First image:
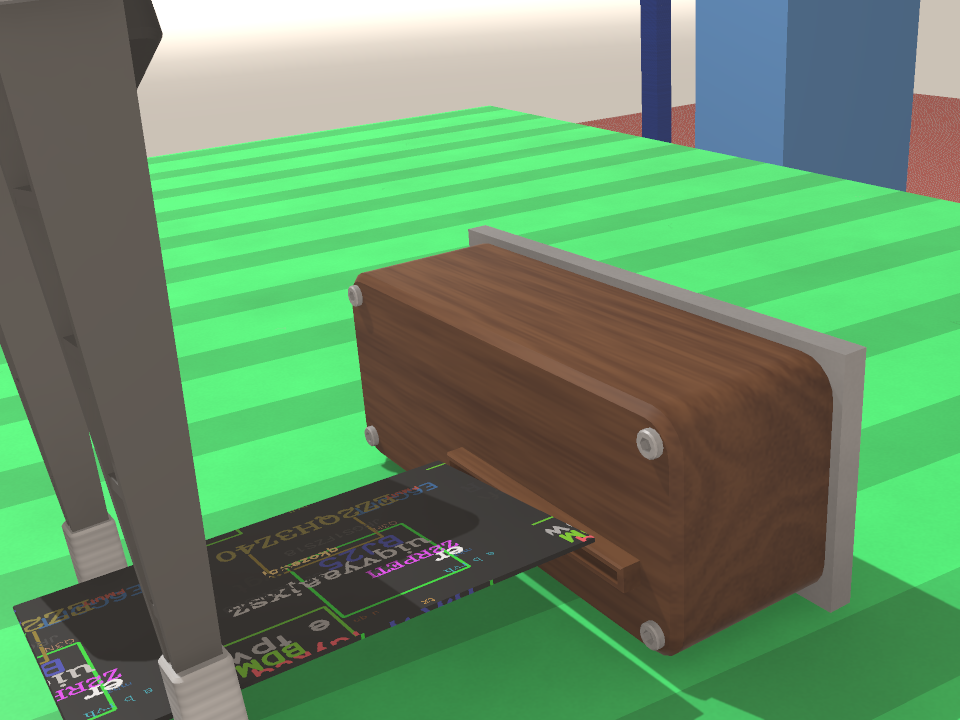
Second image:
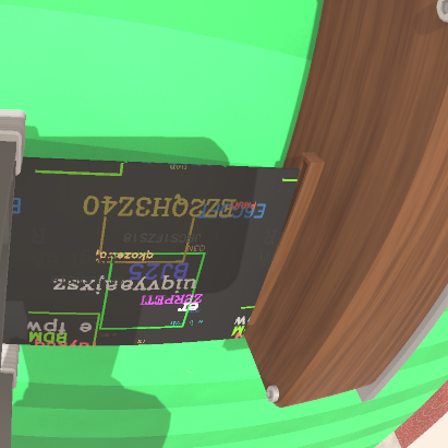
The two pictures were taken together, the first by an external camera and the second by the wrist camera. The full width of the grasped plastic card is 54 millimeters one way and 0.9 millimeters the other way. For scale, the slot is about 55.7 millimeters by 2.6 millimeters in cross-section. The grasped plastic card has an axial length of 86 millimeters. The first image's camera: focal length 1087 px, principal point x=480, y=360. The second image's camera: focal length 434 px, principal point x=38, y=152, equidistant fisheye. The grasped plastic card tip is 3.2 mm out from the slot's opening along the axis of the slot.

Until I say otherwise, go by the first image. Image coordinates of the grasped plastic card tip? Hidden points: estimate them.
x=509, y=496

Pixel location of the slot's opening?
x=524, y=516

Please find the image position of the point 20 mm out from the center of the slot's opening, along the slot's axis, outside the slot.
x=436, y=551

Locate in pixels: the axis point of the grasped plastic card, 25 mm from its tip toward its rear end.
x=393, y=539

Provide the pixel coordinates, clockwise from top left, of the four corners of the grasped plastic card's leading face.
x=442, y=461, x=590, y=534, x=590, y=539, x=443, y=465

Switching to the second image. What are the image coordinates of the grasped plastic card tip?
x=270, y=263

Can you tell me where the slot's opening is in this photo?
x=272, y=249

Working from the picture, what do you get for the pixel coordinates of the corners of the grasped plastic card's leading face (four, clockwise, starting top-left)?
x=297, y=173, x=299, y=175, x=243, y=334, x=242, y=332

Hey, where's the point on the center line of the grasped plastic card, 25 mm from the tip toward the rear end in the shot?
x=185, y=266

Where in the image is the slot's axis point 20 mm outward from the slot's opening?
x=208, y=252

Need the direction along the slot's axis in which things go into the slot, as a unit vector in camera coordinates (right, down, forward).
[1.00, 0.03, 0.01]

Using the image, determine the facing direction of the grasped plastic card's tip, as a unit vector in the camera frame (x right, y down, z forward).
[1.00, 0.04, 0.02]

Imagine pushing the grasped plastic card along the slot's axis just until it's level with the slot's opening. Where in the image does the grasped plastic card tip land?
x=280, y=262

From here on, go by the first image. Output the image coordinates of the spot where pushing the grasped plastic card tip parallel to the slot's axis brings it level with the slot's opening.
x=522, y=491

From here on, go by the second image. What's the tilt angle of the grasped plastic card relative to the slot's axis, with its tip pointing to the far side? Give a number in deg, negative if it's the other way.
0.4

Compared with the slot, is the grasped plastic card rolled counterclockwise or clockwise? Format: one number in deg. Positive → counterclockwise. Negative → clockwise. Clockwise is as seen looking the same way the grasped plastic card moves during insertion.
6.8

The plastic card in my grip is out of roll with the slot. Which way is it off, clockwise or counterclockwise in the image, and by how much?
Counterclockwise, by 6.8°.

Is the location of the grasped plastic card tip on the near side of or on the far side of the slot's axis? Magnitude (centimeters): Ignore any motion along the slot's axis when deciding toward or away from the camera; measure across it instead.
0.4 cm to the near side

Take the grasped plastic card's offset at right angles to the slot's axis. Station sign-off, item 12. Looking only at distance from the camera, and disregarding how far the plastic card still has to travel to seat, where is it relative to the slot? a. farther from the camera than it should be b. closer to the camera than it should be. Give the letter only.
b

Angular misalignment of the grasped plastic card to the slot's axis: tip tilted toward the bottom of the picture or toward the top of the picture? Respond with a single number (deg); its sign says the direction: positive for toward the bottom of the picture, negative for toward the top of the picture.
0.4

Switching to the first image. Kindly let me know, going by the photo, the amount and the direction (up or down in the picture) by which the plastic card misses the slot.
Up, 5 mm

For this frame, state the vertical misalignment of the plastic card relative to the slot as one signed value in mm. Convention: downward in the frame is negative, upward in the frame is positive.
+5 mm
